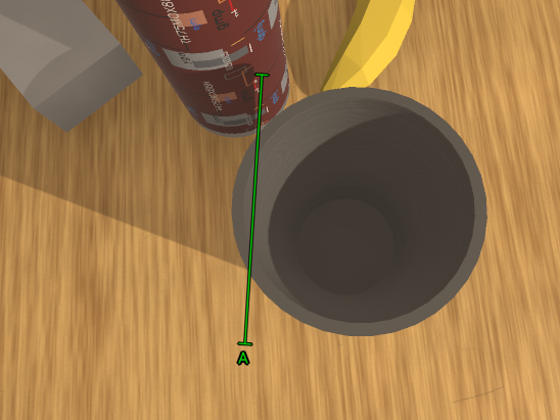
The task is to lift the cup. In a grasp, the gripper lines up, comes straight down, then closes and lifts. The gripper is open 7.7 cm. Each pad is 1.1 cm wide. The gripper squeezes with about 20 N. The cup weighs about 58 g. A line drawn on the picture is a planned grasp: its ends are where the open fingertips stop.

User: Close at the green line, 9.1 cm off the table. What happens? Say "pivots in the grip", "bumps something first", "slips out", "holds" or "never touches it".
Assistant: never touches it
